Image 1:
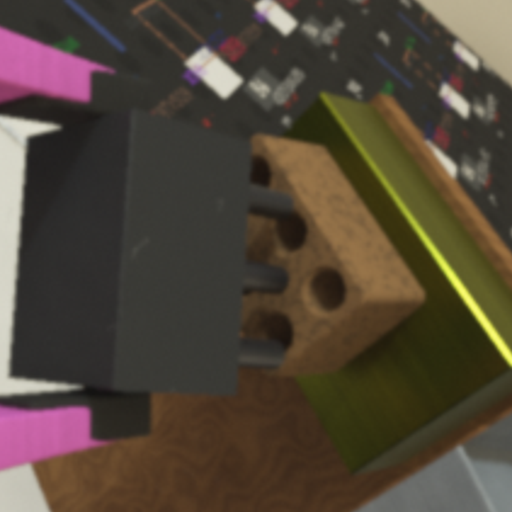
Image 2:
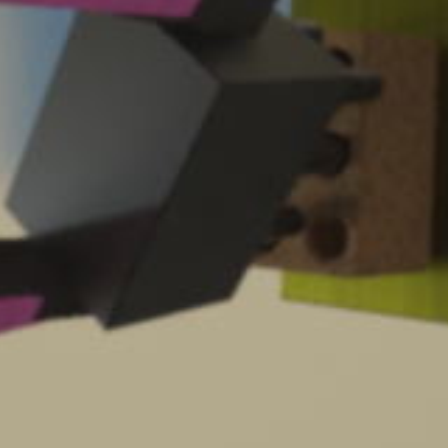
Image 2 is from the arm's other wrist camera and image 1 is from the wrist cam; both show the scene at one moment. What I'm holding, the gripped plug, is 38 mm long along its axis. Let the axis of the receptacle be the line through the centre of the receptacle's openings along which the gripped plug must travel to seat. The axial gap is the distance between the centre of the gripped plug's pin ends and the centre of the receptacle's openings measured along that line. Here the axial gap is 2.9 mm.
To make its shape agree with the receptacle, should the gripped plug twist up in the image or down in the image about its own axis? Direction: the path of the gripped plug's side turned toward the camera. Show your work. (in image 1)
Across its leading end, its midline runs from (244, 363) to (254, 200)
Matched to the receptacle, that would run from (283, 349) to (218, 219)
So it's rolled about 36° down in the image
Answer: up
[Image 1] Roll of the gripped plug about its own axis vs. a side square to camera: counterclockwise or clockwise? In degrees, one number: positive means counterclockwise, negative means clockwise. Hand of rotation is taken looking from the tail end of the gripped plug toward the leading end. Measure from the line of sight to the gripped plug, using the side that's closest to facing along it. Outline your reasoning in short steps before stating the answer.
Across its leading end, its midline runs from (244, 363) to (254, 200)
Square to the camera, that would run from (236, 361) to (263, 200)
So it's rolled about 8° counterclockwise
Answer: 8
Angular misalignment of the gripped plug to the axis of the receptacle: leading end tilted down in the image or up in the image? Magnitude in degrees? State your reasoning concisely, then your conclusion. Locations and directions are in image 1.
Leading end at (249, 281)
30 mm back along its center line: (111, 259)
If it were straight, that would be at (119, 278)
The difference has a component of 18.3 px up in the image
At about 6.89 px/mm, that's 18.3 / 6.89 = 2.7 mm
Its tail end leans asin(2.7 / 30) = 5° that way, so its leading end points down in the image
Answer: down, 5°
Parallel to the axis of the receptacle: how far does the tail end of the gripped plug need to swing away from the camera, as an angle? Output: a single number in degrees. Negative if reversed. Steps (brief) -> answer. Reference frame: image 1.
If it were straight, the gripped plug would be seen about 38° from end-on
It's seen about 42° from end-on
Its tail end leans 42 - 38 = 4° away from the camera, so its leading end points toward the camera
Answer: -4
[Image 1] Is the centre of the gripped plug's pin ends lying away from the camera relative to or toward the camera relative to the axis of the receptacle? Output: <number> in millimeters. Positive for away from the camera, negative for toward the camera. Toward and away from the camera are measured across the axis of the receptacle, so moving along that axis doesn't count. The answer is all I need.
0.3
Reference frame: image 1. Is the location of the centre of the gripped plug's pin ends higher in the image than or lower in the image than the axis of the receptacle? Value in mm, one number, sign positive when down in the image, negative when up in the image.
4.4
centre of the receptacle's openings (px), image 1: (262, 255)
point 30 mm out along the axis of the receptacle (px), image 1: (135, 248)
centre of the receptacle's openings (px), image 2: (296, 153)
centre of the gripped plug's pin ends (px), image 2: (301, 130)
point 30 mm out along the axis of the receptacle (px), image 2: (149, 147)
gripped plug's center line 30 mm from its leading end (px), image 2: (149, 146)
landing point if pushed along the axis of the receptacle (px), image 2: (313, 131)
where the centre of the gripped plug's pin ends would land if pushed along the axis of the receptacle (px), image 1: (260, 281)
